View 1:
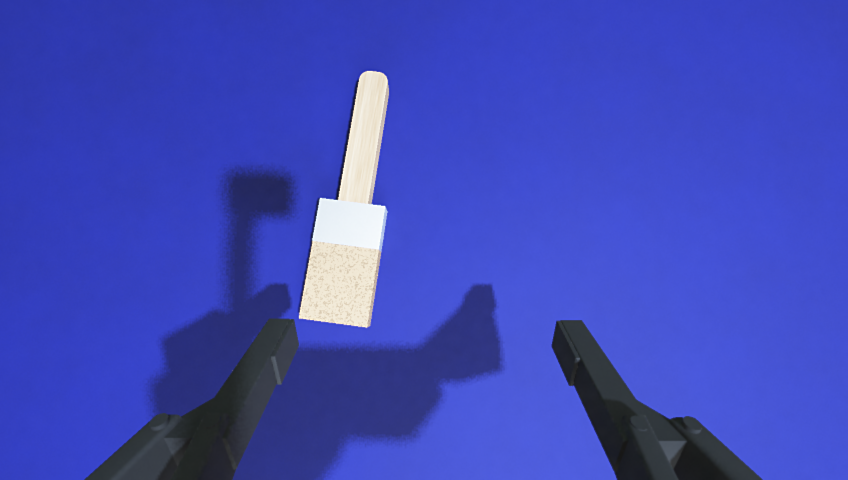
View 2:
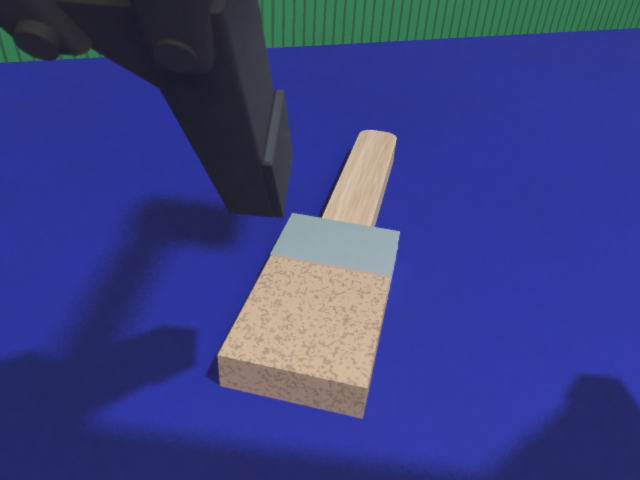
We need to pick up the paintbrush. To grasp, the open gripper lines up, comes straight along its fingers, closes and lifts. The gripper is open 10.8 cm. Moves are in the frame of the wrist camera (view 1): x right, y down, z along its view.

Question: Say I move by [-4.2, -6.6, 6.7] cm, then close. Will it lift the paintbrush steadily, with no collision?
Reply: Yes

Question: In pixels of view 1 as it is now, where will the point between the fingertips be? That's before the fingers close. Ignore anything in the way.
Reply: [355, 195]

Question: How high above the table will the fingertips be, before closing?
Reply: 1.0 cm

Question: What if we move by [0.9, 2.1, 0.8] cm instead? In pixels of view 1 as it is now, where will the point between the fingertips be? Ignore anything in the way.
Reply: [446, 375]

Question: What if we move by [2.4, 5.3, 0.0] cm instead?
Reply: [481, 459]
